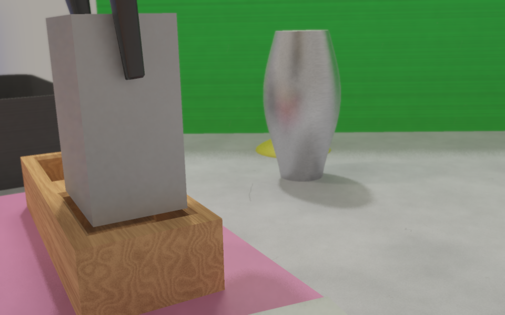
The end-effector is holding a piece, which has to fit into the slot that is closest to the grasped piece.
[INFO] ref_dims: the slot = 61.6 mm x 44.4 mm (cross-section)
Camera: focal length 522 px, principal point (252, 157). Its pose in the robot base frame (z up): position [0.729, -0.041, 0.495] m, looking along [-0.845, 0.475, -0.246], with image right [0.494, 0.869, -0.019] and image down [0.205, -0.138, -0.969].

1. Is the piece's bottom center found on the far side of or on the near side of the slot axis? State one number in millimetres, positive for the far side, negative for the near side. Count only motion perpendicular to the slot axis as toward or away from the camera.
-0.1
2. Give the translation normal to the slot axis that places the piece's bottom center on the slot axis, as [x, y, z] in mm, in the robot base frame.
[-0.1, 0.0, 0.0]
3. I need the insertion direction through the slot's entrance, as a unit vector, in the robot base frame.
[0.00, 0.00, -1.00]
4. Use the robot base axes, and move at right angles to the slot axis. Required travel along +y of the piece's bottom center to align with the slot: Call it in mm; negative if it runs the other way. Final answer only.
0.0
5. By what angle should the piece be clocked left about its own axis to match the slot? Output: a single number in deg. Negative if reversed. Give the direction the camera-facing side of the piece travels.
0.0
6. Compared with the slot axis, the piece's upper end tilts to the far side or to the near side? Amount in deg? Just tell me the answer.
Far side, 0.1°
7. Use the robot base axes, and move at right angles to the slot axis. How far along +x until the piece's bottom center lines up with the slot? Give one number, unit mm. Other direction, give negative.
-0.1
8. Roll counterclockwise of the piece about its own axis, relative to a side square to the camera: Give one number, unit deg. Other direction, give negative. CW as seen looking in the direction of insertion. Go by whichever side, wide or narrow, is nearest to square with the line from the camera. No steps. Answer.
14.5
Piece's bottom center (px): (122, 198)
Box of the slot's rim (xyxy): [62, 179, 192, 233]
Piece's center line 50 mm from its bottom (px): (113, 93)
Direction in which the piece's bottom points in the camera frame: [0.02, 0.97, 0.25]
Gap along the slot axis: 2.0 mm
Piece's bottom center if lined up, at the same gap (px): (122, 198)
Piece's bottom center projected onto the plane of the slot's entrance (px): (123, 202)
